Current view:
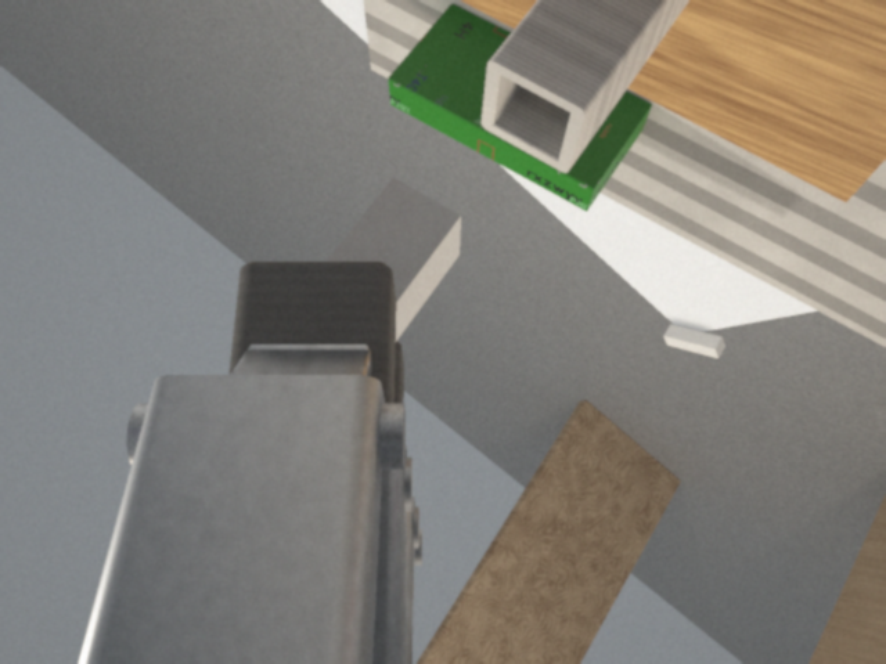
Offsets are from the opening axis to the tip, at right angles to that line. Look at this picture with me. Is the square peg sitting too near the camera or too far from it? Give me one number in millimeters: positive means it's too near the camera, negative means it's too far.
-1.6 mm
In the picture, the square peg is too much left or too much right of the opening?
Too much left
